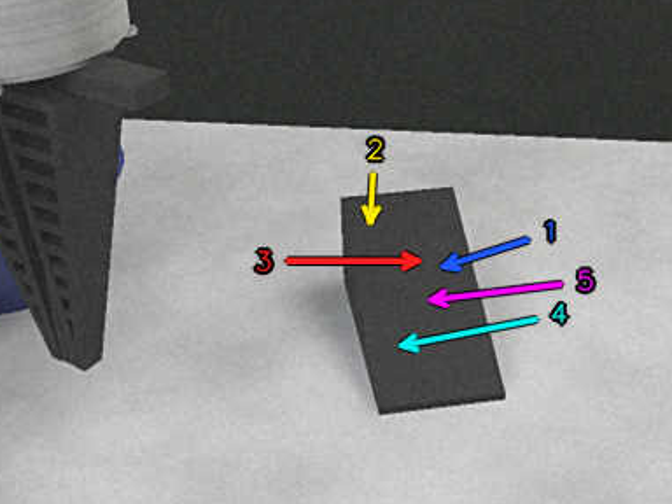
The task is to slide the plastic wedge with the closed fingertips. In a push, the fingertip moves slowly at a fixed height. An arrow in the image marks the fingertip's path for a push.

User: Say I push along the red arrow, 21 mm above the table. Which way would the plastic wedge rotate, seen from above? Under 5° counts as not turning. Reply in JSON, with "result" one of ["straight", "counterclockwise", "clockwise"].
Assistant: {"result": "clockwise"}
